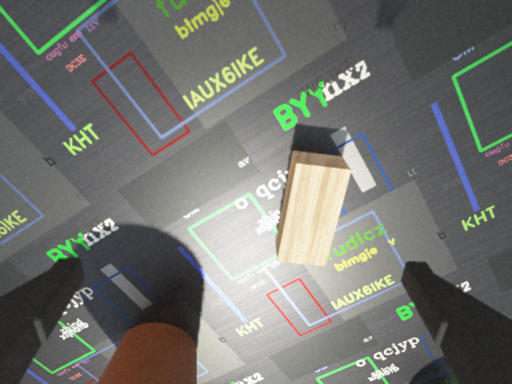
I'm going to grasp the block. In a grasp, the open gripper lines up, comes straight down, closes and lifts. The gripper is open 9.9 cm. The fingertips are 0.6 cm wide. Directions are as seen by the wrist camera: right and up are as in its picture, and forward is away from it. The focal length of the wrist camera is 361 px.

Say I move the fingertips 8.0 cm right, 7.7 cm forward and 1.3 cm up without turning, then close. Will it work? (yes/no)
no

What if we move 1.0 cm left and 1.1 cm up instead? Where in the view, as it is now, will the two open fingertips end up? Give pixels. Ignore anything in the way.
[52, 231] and [372, 235]

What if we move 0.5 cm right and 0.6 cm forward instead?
[106, 264] and [408, 267]

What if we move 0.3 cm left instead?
[73, 268] and [392, 271]

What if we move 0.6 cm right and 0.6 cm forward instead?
[110, 264] and [413, 267]

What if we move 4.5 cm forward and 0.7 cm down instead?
[133, 263] and [360, 265]
